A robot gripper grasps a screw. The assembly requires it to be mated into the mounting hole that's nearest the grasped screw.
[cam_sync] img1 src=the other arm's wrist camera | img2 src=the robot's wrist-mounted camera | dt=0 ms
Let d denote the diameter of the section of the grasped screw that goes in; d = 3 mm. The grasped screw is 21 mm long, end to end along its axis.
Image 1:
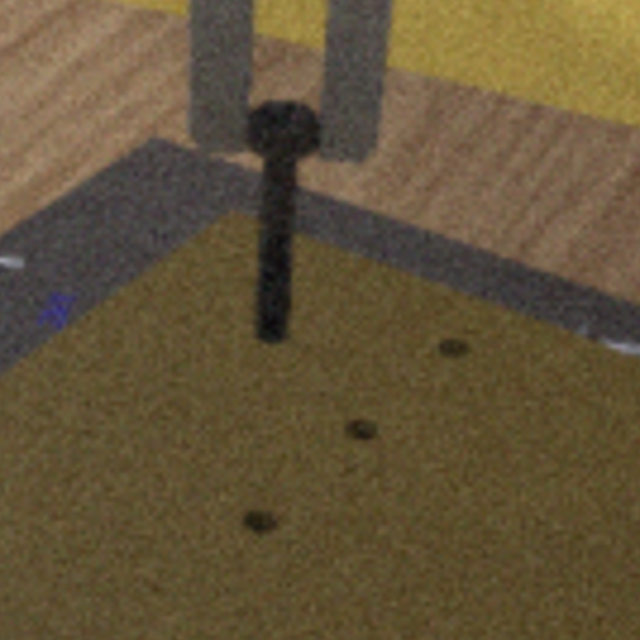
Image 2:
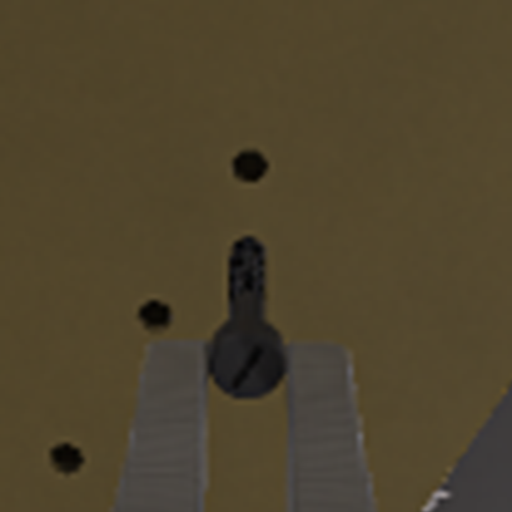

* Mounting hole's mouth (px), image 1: (260, 521)
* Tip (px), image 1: (271, 335)
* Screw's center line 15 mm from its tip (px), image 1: (280, 178)
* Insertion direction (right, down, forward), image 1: [-0.07, 0.84, 0.54]
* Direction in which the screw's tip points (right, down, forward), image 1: [-0.06, 0.84, 0.54]
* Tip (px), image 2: (248, 252)
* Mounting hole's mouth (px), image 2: (249, 166)
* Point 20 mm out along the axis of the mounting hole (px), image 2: (248, 255)
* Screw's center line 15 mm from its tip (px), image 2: (247, 332)
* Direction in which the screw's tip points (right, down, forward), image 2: [0.00, -0.36, 0.93]
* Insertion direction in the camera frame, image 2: [0.00, -0.36, 0.93]
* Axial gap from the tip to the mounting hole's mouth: 19.3 mm
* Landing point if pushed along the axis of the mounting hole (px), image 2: (249, 166)
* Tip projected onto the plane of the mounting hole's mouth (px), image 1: (260, 521)
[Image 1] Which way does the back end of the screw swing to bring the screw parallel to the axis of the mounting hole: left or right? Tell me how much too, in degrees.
0 deg
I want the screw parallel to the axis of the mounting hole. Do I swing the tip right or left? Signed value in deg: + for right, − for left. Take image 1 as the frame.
0
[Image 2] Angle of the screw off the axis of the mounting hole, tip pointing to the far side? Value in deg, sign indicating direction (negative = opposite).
0
